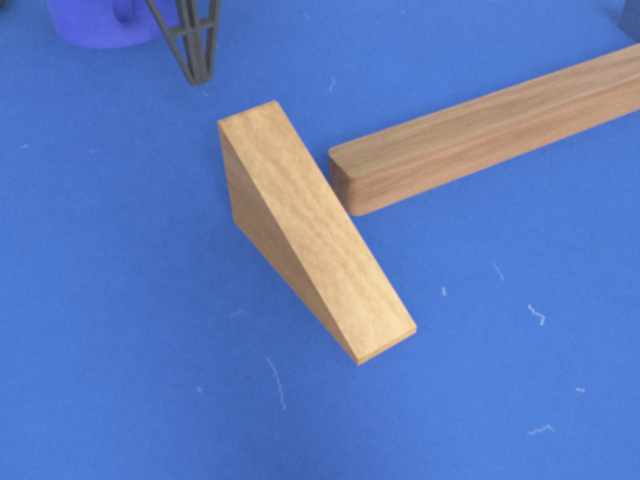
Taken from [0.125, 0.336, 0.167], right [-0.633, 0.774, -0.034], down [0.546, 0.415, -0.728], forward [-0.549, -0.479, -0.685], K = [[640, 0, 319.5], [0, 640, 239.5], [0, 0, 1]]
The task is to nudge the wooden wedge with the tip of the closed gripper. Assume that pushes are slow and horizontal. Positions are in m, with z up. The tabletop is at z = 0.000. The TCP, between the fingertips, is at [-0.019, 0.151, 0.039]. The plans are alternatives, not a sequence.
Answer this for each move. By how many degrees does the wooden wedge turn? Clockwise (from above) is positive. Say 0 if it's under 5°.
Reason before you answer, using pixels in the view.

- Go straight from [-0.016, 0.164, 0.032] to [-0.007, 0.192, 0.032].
Center of mass: [295, 220]
Path: [219, 112] to [256, 147]
Looking along the push, its line passes 0.001 m left of the center of mass.
That leaves almost no lever to turn it.
Answer: 0

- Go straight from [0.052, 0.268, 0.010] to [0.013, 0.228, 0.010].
Center of mass: [295, 220]
Path: [313, 401] to [298, 261]
The line of the push goes through the center of mass.
The fingertip meets that side 62° from head-on, so it slides along it, and the force ends up right of the center of mass.
That turns it counterclockwise.
Answer: -17

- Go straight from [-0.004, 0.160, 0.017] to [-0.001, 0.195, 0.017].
Center of mass: [295, 220]
Path: [197, 153] to [254, 190]
The line of the push goes through the center of mass.
That leaves almost no lever to turn it.
Answer: 0

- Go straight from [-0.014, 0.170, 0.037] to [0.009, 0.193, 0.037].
Center of mass: [295, 220]
Path: [225, 109] to [224, 158]
Looking along the push, its line passes 0.023 m right of the center of mass.
Pushing on the right turns it counterclockwise.
Answer: -9
